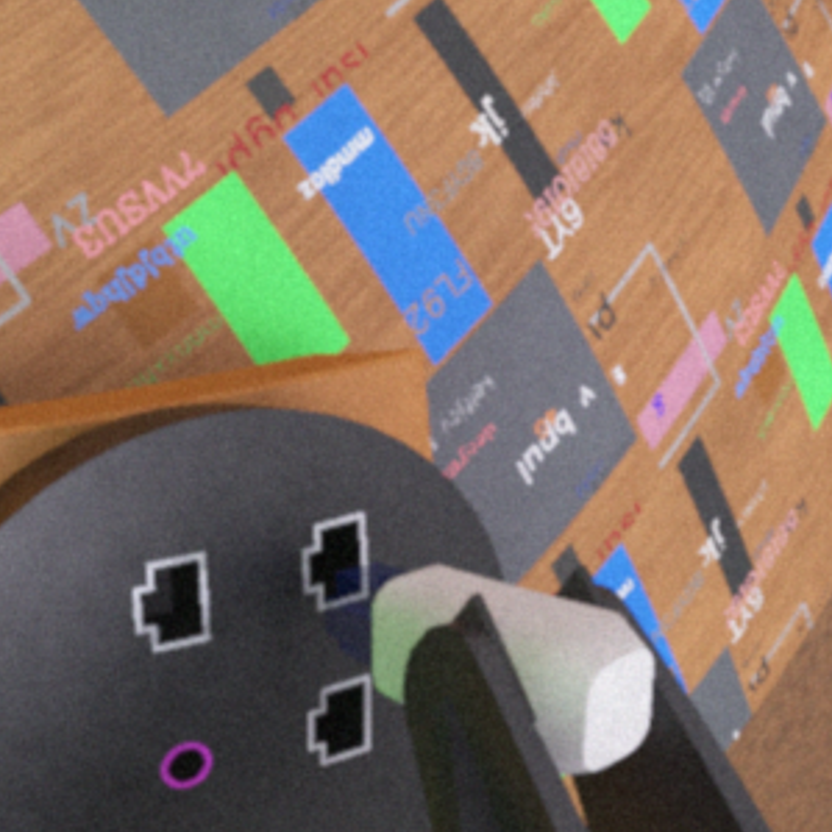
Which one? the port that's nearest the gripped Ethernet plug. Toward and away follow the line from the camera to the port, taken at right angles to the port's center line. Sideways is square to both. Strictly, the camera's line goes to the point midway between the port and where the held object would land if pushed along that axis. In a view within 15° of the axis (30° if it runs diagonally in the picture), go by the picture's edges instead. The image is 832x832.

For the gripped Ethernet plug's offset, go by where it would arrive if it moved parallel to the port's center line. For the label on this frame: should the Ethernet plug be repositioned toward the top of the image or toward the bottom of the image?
Top
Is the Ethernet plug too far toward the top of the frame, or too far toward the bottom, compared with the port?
Too far toward the bottom
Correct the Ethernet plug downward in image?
No
